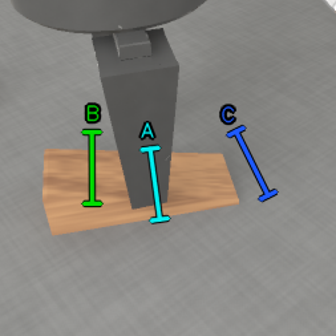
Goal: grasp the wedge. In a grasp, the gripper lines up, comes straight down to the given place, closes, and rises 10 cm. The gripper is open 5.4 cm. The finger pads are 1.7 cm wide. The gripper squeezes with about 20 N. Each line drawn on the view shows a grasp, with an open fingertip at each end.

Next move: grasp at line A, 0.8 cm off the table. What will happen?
It's held firmly, and lifts cleanly.
